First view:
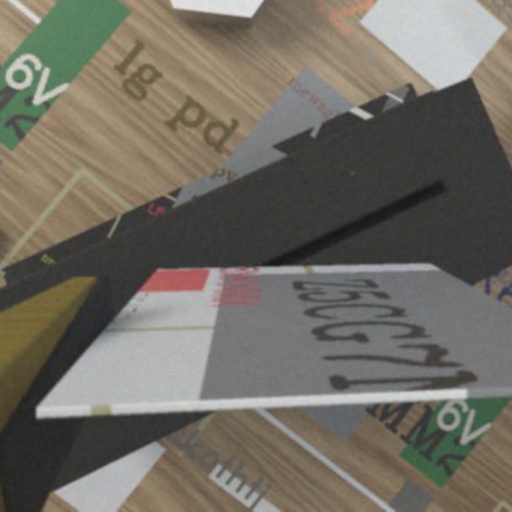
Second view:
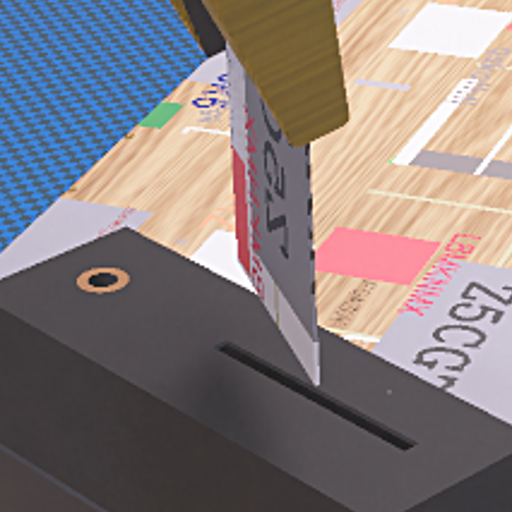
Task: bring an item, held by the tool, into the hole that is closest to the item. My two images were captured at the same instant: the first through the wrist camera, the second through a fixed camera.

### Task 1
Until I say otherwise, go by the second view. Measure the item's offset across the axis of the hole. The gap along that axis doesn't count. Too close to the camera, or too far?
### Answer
Too far.

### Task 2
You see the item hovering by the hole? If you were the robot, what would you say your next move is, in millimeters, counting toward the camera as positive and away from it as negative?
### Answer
+7 mm

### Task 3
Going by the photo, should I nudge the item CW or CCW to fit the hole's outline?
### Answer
Nudge it 24° CCW.

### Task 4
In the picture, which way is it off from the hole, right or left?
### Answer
left
